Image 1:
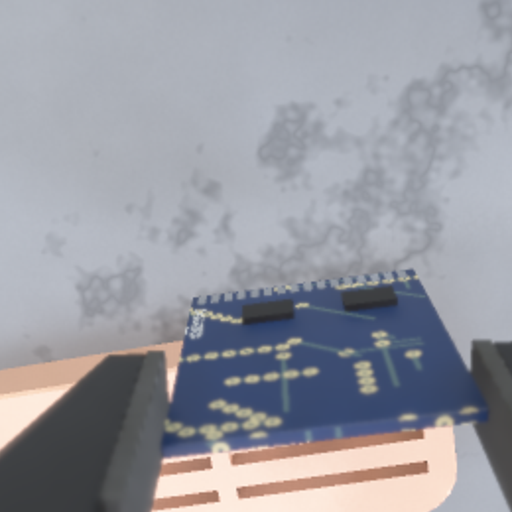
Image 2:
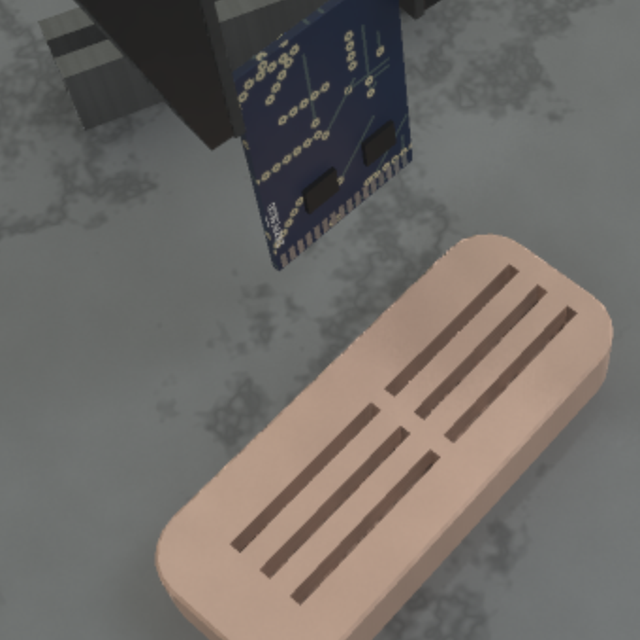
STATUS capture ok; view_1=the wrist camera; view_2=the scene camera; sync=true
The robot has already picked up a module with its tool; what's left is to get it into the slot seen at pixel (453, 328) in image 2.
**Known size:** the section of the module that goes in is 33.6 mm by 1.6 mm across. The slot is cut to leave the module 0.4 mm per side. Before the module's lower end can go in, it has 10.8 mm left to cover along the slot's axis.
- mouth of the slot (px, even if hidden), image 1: (319, 411)
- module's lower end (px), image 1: (302, 287)
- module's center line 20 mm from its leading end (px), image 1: (308, 333)
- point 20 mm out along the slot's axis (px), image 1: (326, 469)
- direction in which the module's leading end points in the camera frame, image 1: [0.04, -0.37, 0.93]
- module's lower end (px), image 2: (344, 212)
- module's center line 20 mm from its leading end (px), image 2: (333, 142)
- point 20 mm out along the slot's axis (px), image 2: (450, 269)
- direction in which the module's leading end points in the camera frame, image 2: [-0.02, 0.52, 0.85]
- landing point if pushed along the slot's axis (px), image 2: (349, 245)
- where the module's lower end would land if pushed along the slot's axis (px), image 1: (300, 266)
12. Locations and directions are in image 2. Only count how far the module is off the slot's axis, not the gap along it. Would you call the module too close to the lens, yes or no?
No
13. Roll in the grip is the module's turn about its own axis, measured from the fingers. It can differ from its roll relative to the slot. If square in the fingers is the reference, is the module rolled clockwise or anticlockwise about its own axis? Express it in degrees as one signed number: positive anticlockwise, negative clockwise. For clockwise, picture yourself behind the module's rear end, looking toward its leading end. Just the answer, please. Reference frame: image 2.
5
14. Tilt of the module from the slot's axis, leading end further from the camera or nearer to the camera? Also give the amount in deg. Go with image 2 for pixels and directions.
1 degree nearer
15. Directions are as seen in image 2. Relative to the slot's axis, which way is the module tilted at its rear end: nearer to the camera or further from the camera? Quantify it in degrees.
1 degree further
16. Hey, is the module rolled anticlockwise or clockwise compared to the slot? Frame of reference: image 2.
clockwise
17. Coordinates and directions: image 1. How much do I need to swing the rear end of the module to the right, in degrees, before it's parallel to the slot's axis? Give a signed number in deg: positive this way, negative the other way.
-1
